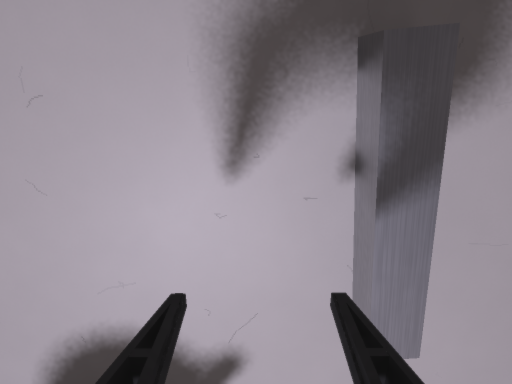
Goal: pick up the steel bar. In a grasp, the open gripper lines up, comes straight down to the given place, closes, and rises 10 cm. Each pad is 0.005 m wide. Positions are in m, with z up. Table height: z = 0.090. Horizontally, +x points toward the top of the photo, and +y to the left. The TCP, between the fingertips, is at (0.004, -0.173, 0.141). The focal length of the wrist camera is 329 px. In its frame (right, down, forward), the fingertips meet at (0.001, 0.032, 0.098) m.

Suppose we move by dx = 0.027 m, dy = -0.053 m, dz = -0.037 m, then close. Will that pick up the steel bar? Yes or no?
Yes
